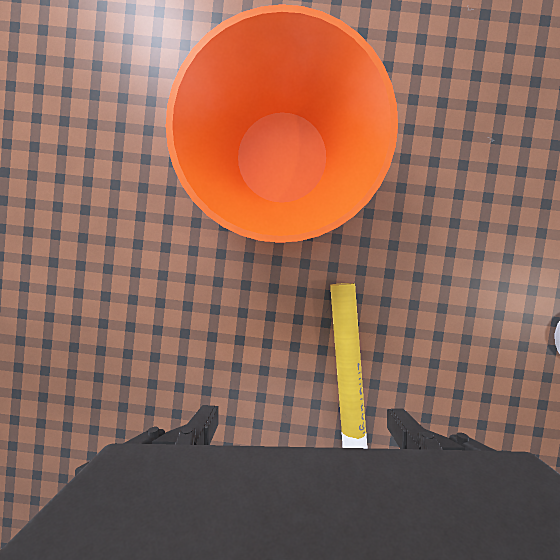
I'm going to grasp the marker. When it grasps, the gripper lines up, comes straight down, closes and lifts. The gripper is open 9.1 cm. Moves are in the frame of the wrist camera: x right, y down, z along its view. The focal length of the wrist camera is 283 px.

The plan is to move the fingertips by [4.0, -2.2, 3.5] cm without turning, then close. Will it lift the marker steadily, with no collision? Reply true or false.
true

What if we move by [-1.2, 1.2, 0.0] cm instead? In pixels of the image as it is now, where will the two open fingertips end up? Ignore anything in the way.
[197, 437] and [365, 440]

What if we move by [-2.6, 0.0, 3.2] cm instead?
[189, 391] and [327, 393]

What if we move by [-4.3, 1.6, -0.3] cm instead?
[137, 447] and [308, 450]
